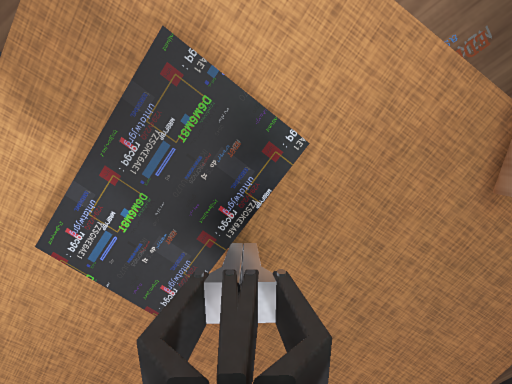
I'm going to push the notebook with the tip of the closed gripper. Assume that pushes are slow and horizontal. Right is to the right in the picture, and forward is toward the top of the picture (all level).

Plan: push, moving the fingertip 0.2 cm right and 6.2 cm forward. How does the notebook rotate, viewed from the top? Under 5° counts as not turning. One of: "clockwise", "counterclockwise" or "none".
counterclockwise

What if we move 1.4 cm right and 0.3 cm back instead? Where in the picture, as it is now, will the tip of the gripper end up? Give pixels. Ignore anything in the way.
(264, 263)
